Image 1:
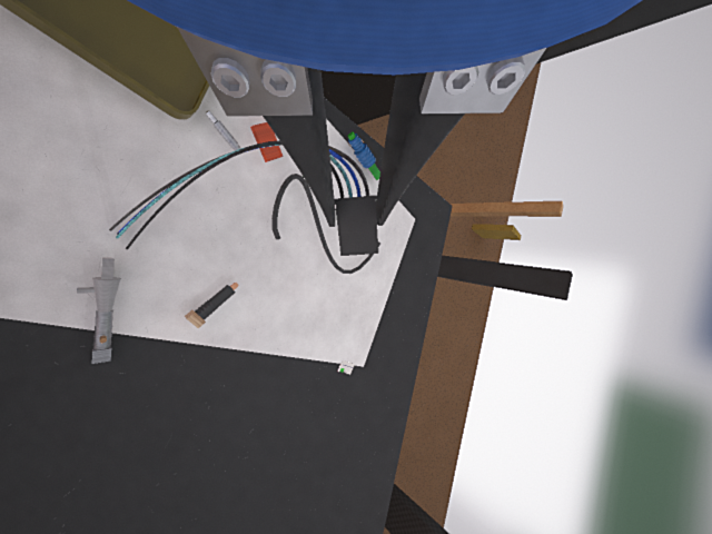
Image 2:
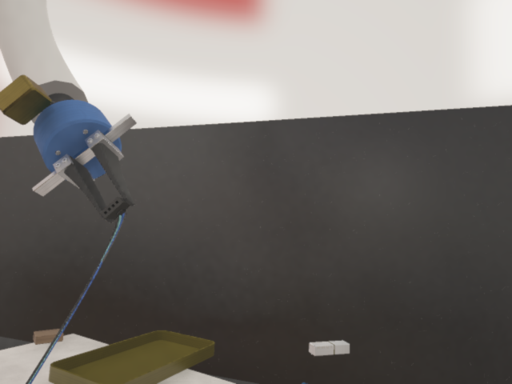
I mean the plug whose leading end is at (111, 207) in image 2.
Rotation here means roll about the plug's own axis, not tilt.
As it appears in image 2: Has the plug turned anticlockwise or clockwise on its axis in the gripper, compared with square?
Anticlockwise
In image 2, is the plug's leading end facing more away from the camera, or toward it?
Toward
